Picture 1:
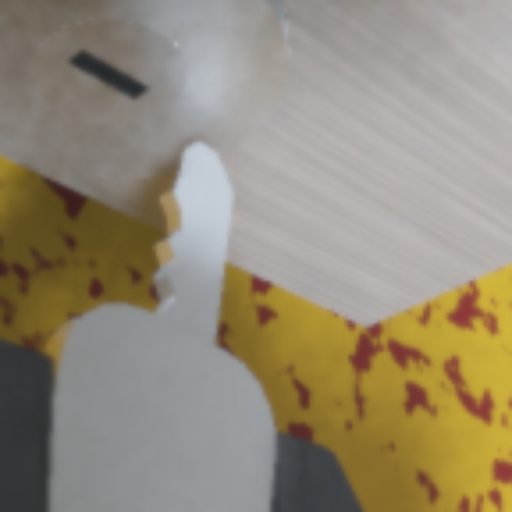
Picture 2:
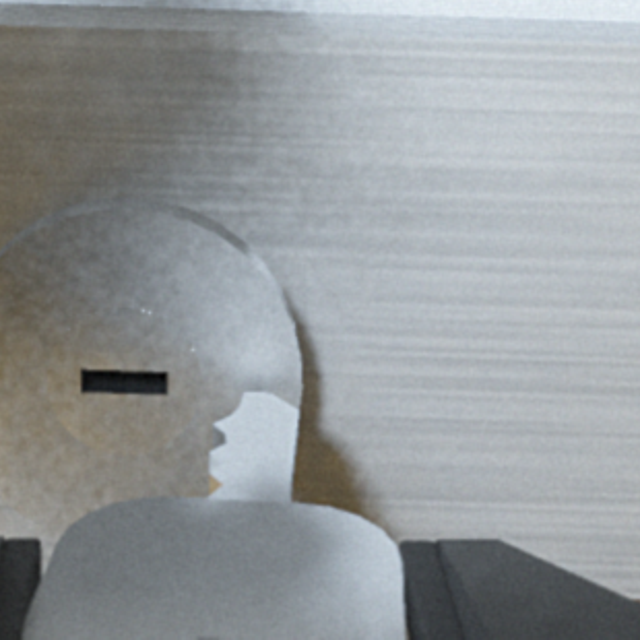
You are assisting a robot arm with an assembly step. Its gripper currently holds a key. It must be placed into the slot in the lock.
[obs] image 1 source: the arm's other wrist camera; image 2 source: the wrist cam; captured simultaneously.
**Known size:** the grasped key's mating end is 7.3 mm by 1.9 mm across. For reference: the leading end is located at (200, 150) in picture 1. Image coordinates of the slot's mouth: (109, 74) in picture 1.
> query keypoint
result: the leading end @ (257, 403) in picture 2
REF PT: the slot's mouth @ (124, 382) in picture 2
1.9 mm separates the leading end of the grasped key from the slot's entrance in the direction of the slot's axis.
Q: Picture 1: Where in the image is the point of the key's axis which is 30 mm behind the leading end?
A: (158, 457)
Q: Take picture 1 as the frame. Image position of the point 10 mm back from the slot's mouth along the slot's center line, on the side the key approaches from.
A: (108, 174)
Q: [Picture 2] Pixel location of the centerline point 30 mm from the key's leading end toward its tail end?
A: (220, 607)
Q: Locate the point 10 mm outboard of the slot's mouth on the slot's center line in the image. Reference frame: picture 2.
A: (115, 425)
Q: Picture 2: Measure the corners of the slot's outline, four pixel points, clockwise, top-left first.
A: (80, 368), (168, 371), (167, 395), (80, 392)
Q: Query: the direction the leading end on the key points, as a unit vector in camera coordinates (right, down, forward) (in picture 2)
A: [0.11, -0.26, 0.96]
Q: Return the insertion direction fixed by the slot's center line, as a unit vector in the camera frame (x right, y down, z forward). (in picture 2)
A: [0.01, -0.18, 0.98]
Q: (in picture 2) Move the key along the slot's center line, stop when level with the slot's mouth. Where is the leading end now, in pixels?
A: (256, 395)
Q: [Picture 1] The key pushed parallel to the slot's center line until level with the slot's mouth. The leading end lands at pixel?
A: (200, 134)
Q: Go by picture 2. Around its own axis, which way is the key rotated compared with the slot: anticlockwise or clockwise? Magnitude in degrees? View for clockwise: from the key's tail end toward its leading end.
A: anticlockwise, 2 degrees
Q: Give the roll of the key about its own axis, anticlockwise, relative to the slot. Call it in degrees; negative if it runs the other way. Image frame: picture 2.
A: +2
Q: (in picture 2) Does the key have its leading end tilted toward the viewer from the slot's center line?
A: yes
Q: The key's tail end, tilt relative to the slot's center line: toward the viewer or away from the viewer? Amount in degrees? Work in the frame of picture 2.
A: away, 6 degrees
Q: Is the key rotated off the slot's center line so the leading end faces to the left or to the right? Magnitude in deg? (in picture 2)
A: right, 6 degrees
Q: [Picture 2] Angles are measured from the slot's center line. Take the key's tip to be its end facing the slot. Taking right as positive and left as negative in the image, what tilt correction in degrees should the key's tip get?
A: -6°
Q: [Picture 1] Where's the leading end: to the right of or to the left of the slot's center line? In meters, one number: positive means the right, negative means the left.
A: +0.0079
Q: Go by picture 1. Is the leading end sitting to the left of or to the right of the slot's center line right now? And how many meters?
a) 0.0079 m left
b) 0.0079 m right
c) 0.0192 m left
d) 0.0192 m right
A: b
